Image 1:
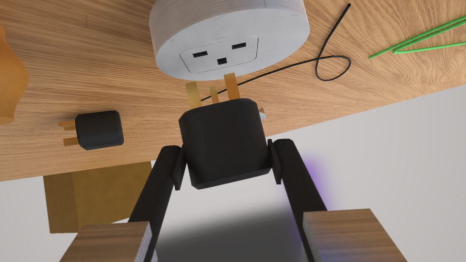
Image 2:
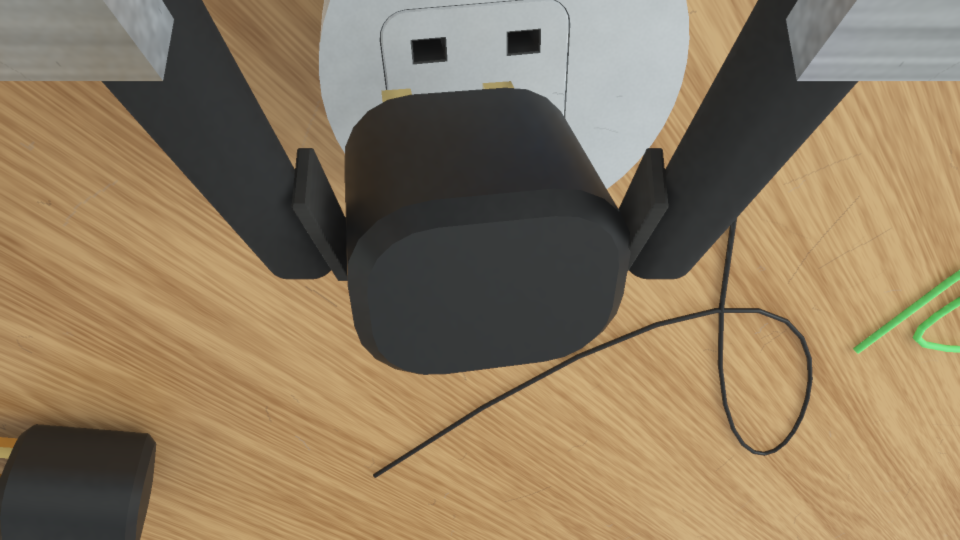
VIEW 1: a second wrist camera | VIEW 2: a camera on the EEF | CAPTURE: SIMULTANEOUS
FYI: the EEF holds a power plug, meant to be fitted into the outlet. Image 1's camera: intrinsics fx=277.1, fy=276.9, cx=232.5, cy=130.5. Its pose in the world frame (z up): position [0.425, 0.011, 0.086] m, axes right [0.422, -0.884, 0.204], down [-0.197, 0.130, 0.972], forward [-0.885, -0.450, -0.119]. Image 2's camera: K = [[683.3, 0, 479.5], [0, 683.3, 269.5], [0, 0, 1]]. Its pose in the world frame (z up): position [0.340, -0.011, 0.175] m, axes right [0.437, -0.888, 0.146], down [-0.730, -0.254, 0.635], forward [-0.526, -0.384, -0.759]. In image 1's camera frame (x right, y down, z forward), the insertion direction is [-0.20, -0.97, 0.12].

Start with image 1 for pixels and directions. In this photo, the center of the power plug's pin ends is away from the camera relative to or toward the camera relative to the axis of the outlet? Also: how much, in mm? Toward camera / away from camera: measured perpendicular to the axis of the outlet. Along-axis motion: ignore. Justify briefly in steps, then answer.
Image 1: tip at [211, 83], outlet at [221, 56]
Image 2: tip at [448, 132], outlet at [478, 85]
Let g be the gap along the axis, d the offset away from image 1's camera, and s the offset to the right in image 1
s ≈ -8.8 mm
In image 1 it looks 14.3 mm out along the axis: 0.93 g + 0.37 d + 0.01 s = 14.3
In image 2 it looks 7.6 mm out along the axis: 0.44 g + 0.86 d + 0.27 s = 7.6
Solving: g = 13.6 mm, d = 4.6 mm
Answer: away, 4.6 mm

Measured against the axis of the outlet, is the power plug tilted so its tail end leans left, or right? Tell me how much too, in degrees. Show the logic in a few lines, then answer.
Tip at [211, 83]
50 mm back along its center line: [230, 165]
If it were straight, that would be at [228, 166]
The difference has a component of 1.7 px right
At about 1.74 px/mm, that's 1.7 / 1.74 = 1.0 mm
Its tail end leans asin(1.0 / 50) = 1° that way, so its tip points left
Answer: right, 1°

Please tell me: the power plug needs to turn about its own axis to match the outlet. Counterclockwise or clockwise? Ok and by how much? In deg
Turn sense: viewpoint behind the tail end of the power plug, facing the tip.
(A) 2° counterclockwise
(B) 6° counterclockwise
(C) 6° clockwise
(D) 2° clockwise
A

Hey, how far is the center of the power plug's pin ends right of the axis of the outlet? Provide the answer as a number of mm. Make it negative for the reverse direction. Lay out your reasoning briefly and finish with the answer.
Tip at [211, 83], outlet at [221, 56]
Gap along the axis ≈ 13.6 mm
Pushed straight in, it lands at [207, 62]
Its miss has a component of 14.8 px left
Scale that way ≈ 1.67 px/mm
Offset = 14.8 / 1.67 = 8.9 mm
Answer: -8.9

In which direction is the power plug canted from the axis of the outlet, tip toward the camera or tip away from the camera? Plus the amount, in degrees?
away, 1°
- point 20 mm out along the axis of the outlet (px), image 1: [227, 89]
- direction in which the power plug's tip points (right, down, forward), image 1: [-0.22, -0.96, 0.14]
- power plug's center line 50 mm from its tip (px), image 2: [486, 267]
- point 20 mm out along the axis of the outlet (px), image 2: [491, 124]
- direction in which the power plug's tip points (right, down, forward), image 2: [-0.17, -0.62, 0.77]
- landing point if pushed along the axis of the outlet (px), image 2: [442, 105]

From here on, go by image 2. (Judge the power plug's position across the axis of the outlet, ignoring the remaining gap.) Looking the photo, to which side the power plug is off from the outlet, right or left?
Left

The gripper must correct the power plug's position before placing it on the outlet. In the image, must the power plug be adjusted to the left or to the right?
To the right
